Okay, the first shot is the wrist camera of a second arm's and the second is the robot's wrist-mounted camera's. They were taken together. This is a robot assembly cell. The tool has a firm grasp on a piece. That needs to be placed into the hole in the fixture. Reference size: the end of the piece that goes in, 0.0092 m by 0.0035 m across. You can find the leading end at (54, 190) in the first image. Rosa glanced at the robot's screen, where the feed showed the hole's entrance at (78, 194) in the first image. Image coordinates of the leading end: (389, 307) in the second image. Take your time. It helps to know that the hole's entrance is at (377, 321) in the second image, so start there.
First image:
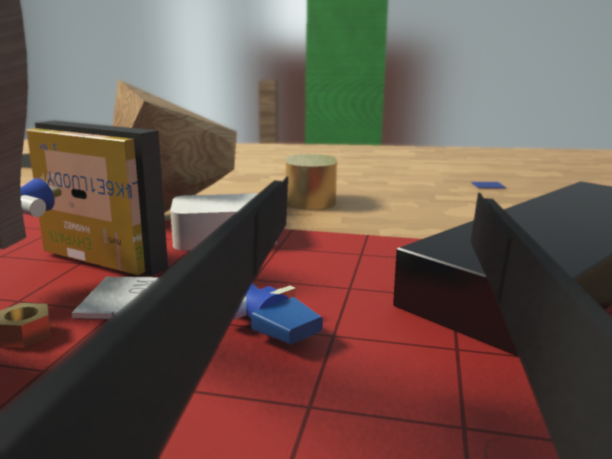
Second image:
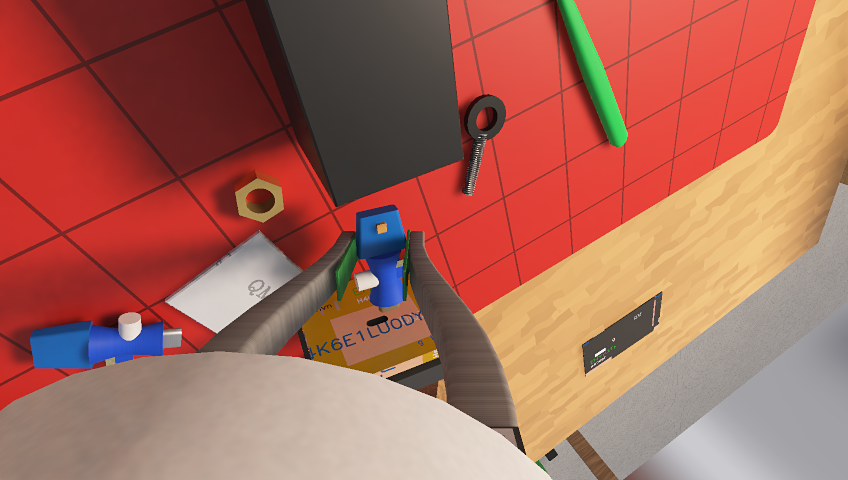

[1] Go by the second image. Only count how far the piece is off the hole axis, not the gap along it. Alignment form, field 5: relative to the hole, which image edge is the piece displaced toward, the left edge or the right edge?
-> Right edge
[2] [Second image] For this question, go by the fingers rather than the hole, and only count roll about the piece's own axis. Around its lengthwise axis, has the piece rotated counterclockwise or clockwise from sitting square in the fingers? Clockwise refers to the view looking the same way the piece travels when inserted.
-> Counterclockwise
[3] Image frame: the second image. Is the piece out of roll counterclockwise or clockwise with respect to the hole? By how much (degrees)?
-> 3° clockwise
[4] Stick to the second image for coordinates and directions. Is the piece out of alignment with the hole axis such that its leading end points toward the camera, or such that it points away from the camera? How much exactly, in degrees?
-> 4° toward
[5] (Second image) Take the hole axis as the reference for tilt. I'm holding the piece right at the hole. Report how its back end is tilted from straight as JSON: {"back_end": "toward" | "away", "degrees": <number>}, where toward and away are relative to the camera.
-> {"back_end": "away", "degrees": 4}
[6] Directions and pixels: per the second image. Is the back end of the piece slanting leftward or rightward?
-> It slants leftward.
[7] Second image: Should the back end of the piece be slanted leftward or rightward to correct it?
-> It should be slanted rightward.
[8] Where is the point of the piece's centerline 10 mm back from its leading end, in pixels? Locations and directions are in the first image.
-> (33, 197)
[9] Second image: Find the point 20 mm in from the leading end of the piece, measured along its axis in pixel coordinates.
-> (384, 268)
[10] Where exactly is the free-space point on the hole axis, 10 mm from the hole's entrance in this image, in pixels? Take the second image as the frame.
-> (375, 304)
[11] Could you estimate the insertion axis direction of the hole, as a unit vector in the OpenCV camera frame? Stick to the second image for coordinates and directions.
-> [0.02, 0.82, 0.57]
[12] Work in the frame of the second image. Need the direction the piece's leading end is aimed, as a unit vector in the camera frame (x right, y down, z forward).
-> [0.06, 0.85, 0.52]
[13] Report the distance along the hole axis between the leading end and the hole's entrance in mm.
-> 8 mm
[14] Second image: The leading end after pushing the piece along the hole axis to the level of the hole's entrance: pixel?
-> (390, 321)
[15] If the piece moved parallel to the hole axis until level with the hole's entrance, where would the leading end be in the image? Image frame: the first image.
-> (69, 186)
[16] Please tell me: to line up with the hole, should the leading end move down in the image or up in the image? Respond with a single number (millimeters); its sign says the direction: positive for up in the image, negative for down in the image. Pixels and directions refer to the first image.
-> -4
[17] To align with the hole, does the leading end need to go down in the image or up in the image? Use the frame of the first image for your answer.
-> Down
